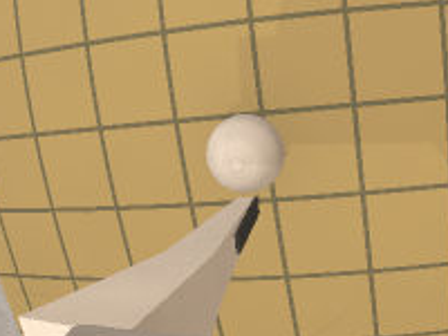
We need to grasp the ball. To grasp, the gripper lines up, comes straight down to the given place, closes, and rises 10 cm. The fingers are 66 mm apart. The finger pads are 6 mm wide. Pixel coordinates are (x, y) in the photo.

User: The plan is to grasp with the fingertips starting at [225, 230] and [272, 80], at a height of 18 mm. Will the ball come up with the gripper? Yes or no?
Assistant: Yes
